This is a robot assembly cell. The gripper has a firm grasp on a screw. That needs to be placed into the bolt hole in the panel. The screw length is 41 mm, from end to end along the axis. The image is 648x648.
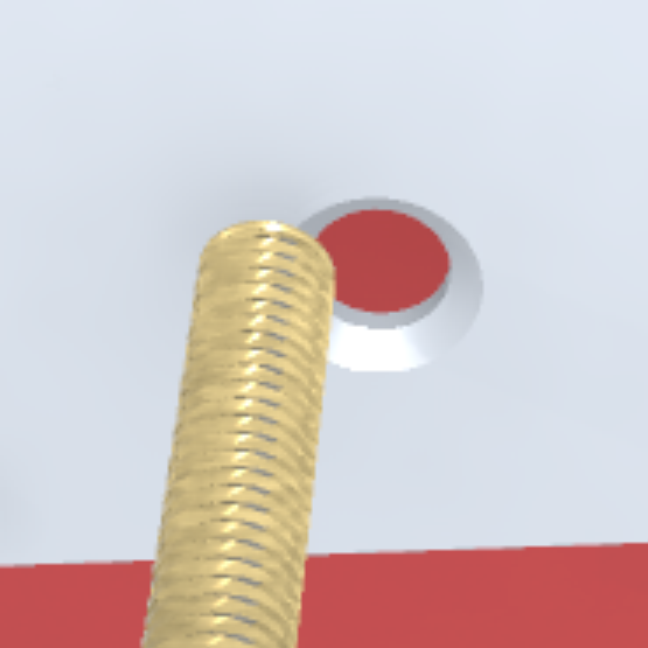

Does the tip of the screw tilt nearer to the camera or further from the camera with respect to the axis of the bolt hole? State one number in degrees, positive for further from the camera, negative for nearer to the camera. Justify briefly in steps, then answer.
If it were straight, the screw would be seen about 35° from end-on
It's seen about 42° from end-on
Its tail end leans 42 - 35 = 7° further from the camera, so its tip points nearer to the camera
Answer: -7

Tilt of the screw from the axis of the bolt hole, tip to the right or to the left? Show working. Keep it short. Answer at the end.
Tip at (267, 270)
20 mm back along its center line: (234, 526)
If it were straight, that would be at (247, 495)
The difference has a component of 11.2 px to the left
At about 19.24 px/mm, that's 11.2 / 19.24 = 0.6 mm
Its tail end leans asin(0.6 / 20) = 2° that way, so its tip points to the right
Answer: right

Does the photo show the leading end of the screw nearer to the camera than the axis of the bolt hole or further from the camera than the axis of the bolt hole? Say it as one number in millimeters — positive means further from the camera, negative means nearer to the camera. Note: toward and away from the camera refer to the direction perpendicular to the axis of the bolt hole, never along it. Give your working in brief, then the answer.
Tip at (267, 270), bolt hole at (377, 287)
Gap along the axis ≈ 2.7 mm
Pushed straight in, it lands at (270, 242)
Its miss has a component of 35.7 px nearer to the camera
Scale that way ≈ 14.48 px/mm
Offset = 35.7 / 14.48 = 2.5 mm
Answer: -2.5

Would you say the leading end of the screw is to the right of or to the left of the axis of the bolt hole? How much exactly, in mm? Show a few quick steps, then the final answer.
Tip at (267, 270), bolt hole at (377, 287)
Gap along the axis ≈ 2.7 mm
Pushed straight in, it lands at (270, 242)
Its miss has a component of 110.7 px to the left
Scale that way ≈ 17.45 px/mm
Offset = 110.7 / 17.45 = 6.3 mm
Answer: left, 6.3 mm
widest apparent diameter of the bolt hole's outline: 146 px
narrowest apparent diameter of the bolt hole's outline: 120 px
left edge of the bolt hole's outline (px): (305, 281)
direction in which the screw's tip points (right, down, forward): [0.04, -0.79, 0.62]
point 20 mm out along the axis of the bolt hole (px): (367, 508)
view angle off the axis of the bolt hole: 35 deg
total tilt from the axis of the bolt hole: 7 deg
